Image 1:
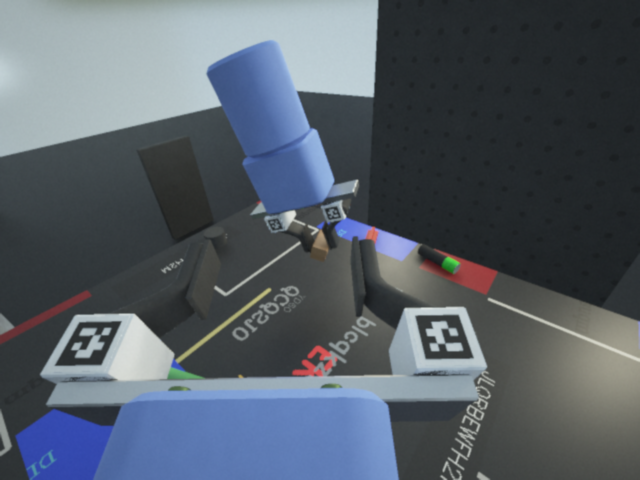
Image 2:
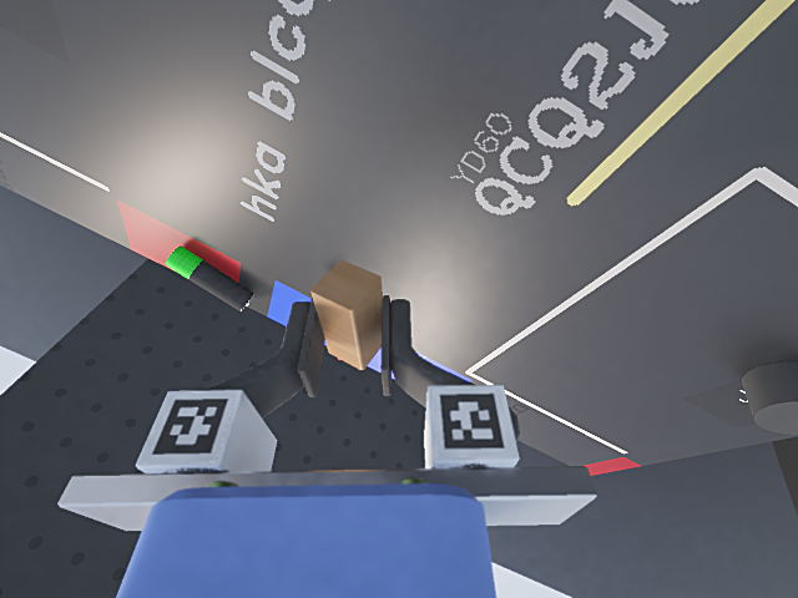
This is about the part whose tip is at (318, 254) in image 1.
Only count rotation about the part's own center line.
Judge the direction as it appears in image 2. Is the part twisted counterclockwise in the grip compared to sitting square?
No
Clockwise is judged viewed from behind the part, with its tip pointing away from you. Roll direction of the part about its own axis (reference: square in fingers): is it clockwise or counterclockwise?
Counterclockwise
